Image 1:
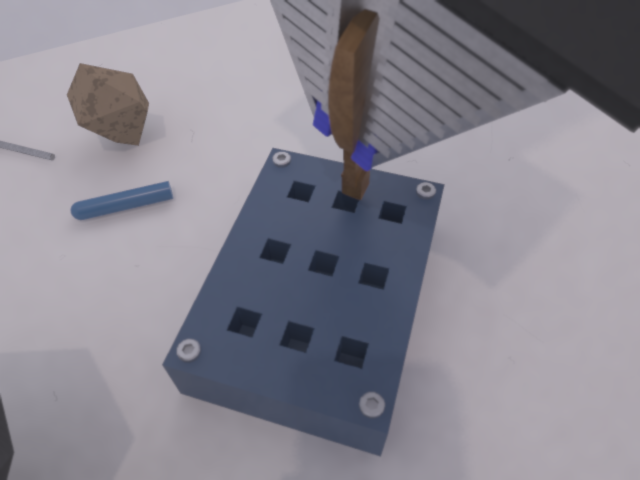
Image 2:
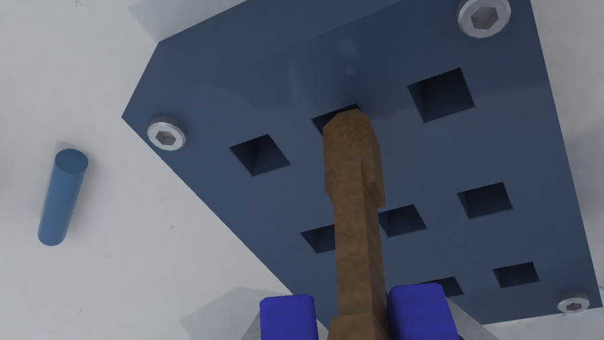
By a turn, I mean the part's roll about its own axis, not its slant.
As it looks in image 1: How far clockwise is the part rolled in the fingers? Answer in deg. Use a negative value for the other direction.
-20
